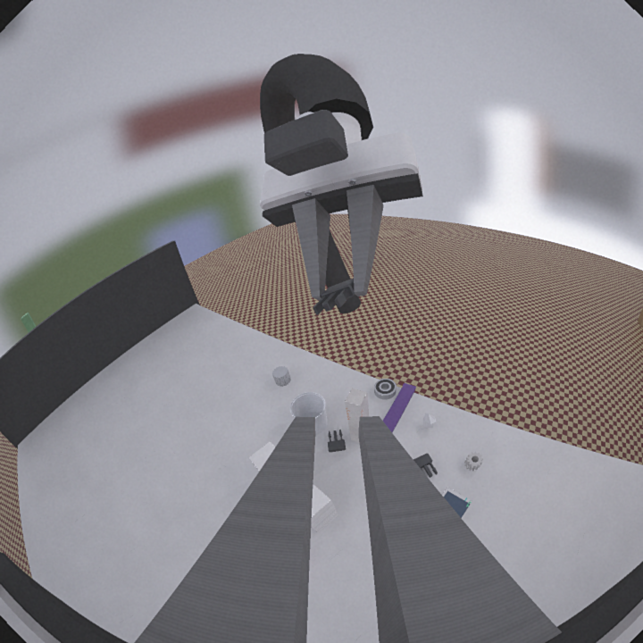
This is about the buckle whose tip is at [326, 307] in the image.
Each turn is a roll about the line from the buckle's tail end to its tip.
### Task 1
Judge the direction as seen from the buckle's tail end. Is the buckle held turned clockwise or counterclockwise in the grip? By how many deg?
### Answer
13.3° clockwise
